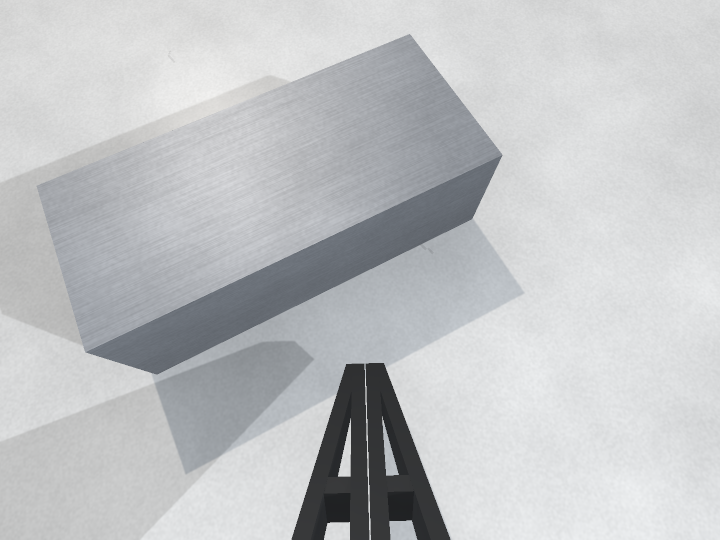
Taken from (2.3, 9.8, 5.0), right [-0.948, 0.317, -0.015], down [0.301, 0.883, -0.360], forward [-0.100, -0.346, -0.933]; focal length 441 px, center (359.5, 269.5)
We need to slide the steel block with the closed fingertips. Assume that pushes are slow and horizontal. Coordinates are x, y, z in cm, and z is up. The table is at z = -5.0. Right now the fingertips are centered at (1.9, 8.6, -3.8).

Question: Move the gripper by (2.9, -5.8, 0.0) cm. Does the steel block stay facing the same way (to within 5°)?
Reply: No

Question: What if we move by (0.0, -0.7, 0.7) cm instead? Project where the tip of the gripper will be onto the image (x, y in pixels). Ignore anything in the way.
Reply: (352, 328)

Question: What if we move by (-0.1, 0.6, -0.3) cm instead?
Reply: (379, 399)
